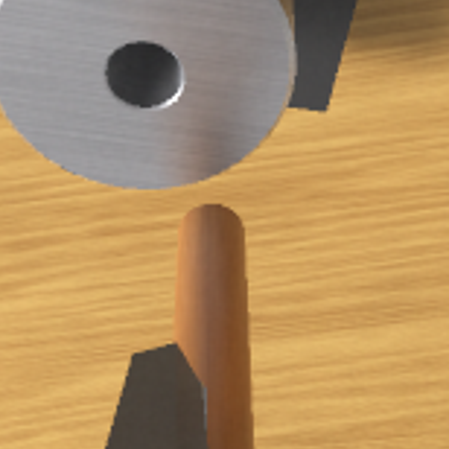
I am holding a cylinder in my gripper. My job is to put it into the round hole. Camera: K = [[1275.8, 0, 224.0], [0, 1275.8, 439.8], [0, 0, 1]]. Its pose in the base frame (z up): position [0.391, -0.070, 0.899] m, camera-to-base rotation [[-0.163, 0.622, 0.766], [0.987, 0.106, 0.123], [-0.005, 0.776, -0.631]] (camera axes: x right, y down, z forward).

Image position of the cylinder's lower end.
(211, 234)
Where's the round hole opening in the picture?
(143, 77)
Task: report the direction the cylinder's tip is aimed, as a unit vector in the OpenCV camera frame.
[-0.01, -0.60, 0.80]
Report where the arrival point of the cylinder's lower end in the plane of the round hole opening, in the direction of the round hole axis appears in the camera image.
(211, 222)
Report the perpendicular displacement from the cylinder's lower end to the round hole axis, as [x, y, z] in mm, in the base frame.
[-21.4, -11.7, 0.0]
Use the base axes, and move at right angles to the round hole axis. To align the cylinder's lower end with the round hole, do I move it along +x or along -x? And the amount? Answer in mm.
-x, 21 mm
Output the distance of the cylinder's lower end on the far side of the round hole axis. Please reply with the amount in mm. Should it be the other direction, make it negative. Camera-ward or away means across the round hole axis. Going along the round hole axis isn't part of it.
23
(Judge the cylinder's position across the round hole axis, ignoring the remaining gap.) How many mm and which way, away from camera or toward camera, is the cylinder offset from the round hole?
23 mm away from the camera.
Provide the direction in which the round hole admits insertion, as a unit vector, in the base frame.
[0.00, 0.00, -1.00]
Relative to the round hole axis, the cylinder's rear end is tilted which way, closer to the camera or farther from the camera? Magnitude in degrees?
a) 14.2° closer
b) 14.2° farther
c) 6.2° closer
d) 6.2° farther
a
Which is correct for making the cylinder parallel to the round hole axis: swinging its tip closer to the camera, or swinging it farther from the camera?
closer
